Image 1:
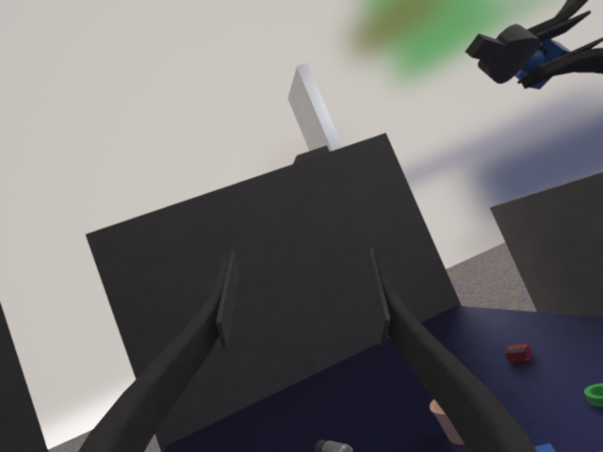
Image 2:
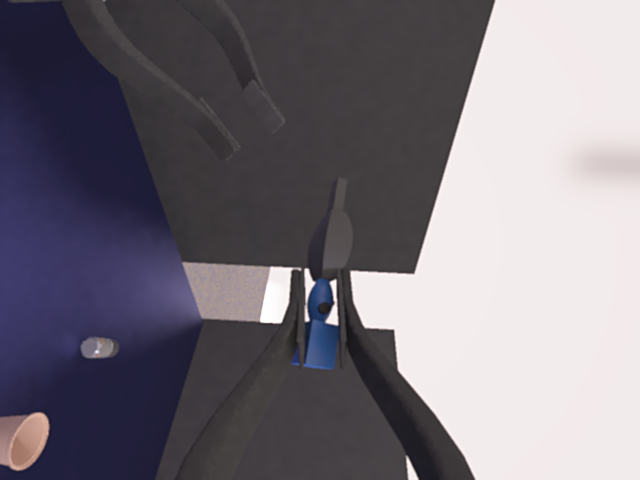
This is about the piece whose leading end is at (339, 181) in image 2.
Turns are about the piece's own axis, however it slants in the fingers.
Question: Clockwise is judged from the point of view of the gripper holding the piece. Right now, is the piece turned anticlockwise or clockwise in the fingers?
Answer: clockwise

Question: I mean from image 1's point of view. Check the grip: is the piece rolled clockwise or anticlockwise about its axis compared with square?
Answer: anticlockwise

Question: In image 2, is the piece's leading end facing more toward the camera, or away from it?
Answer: away
